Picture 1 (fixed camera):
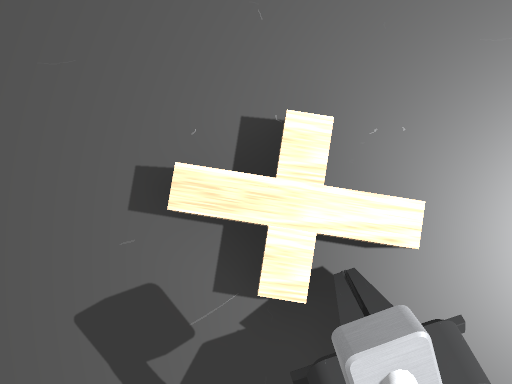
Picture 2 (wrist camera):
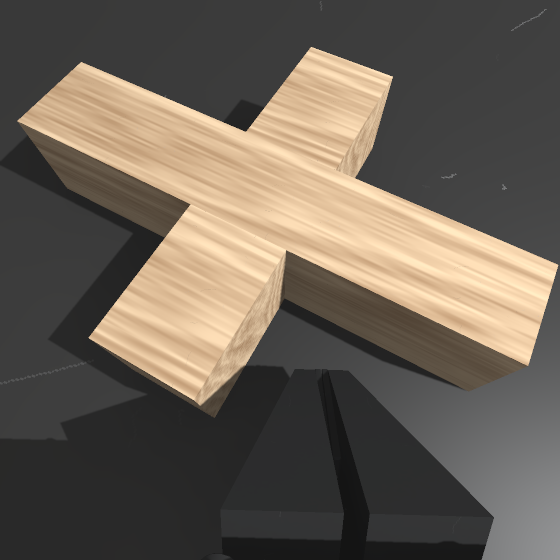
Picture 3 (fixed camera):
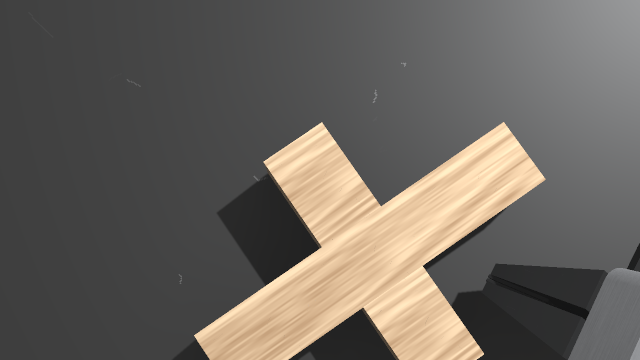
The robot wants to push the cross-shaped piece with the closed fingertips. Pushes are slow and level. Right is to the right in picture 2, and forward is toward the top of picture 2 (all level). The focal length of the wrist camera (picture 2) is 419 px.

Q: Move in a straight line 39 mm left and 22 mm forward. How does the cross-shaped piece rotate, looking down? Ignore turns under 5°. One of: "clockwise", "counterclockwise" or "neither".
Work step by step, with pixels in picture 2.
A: The push goes from (319, 397) to (177, 318).
In picture 2, it goes mostly left.
The center of mass is at (266, 219). Projected to the push's height, it's at (266, 224).
The push's line passes below the center of mass.
Pushing left, below the center of mass, turns it clockwise.
Answer: clockwise

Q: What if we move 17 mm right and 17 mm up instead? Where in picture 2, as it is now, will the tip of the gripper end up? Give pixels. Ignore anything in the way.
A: (402, 384)

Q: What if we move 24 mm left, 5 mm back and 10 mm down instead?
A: (228, 423)

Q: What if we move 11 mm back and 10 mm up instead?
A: (325, 441)
